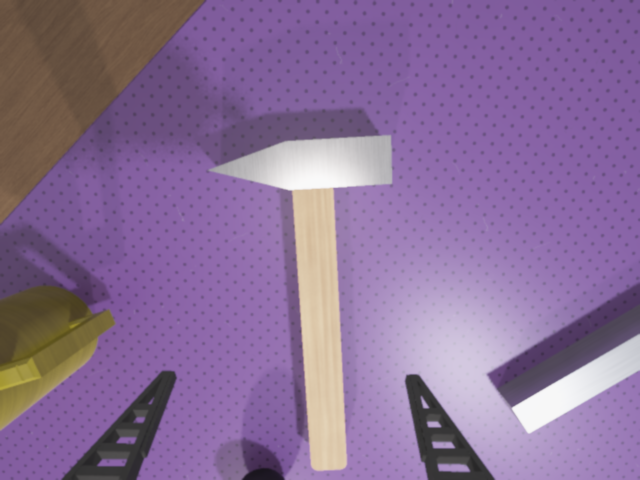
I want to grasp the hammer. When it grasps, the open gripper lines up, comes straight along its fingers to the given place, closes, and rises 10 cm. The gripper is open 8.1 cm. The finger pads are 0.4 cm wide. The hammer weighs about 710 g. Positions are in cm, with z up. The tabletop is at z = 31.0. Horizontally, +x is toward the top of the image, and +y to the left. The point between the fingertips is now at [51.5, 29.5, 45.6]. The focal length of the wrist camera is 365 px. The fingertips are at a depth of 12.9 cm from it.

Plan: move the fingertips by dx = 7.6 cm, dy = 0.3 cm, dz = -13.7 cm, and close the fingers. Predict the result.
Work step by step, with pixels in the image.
Open fingertips: [243, 166] and [361, 167]
Their height above the table: 0.9 cm
Way in: a finger hits the hammer at [367, 185].
Answer: A finger hits the hammer on the way in.

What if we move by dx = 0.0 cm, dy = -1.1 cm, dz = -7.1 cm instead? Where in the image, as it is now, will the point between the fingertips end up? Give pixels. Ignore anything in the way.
[321, 305]

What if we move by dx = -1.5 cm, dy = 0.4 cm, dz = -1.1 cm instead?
[284, 396]

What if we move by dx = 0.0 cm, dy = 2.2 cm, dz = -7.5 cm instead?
[262, 303]

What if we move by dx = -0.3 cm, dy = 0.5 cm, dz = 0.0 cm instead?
[276, 383]

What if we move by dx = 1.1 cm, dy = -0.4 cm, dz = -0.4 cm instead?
[301, 341]

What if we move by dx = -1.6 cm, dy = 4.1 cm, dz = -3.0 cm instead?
[204, 372]

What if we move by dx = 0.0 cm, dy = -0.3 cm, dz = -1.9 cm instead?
[302, 350]

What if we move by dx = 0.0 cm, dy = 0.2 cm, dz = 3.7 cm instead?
[269, 454]
